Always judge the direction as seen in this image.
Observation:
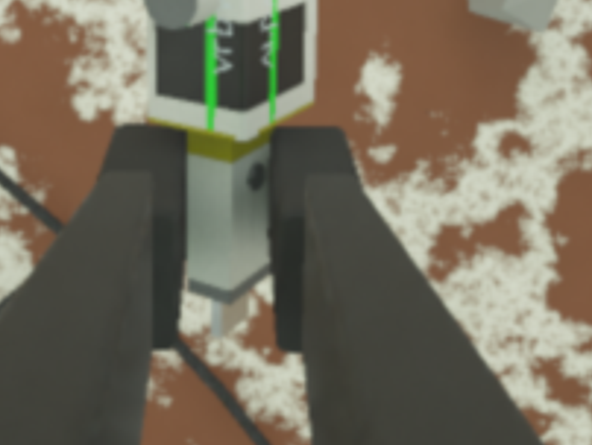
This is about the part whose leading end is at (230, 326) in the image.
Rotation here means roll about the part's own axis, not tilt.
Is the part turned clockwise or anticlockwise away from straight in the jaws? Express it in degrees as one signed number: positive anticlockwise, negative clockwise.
-32
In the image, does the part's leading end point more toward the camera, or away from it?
away
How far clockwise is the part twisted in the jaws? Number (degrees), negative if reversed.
32
